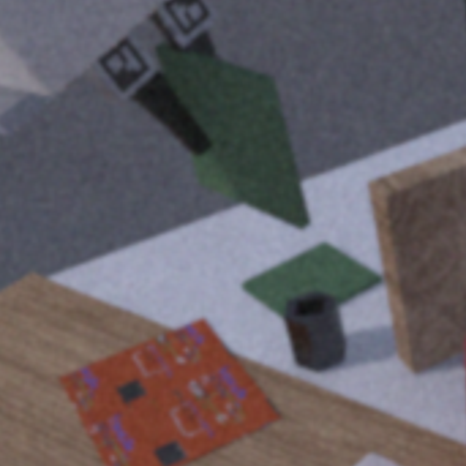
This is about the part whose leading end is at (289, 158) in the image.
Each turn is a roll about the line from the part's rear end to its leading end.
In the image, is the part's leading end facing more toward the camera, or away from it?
Toward
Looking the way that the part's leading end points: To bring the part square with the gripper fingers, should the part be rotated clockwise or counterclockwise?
Clockwise
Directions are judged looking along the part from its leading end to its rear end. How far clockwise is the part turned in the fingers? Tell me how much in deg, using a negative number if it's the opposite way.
15
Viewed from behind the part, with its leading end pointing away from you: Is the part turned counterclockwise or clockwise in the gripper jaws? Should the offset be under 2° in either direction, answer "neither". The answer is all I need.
Counterclockwise
